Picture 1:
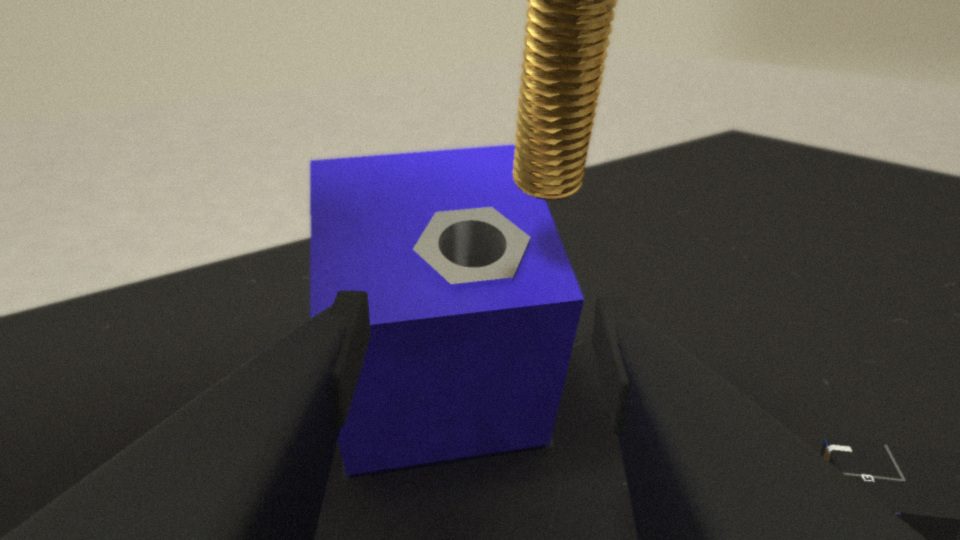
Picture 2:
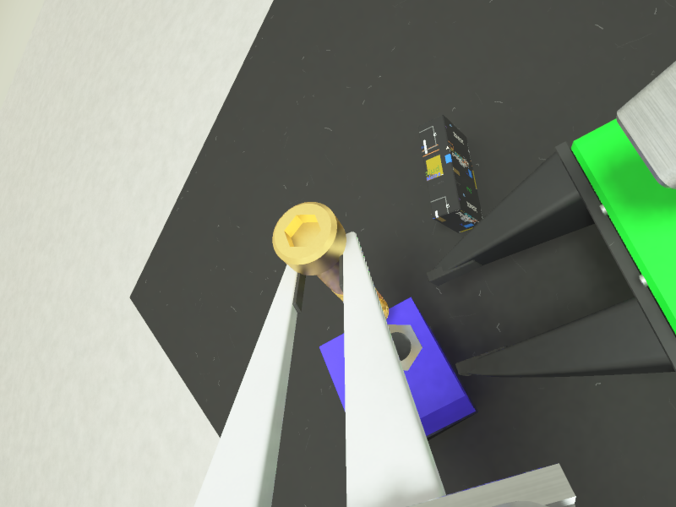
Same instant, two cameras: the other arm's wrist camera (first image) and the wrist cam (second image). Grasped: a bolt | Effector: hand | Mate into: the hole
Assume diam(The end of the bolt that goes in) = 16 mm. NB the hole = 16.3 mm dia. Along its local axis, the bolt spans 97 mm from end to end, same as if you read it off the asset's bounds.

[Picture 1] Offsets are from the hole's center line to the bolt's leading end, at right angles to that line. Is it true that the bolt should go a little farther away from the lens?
No
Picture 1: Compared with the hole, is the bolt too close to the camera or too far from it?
Too far
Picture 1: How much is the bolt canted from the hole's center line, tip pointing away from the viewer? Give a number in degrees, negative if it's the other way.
0.1
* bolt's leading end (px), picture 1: [547, 179]
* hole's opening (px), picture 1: [472, 243]
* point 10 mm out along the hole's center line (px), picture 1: [473, 211]
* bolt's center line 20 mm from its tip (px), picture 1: [558, 99]
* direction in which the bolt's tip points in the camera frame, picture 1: [-0.03, 0.69, 0.72]
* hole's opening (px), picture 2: [396, 346]
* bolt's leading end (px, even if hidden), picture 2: [375, 312]
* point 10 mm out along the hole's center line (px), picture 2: [391, 342]
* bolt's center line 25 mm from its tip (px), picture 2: [361, 296]
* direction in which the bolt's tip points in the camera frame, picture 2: [0.33, 0.40, 0.85]
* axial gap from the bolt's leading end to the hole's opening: 17.3 mm
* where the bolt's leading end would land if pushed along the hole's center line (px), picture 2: [383, 321]
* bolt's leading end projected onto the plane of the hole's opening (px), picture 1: [538, 235]
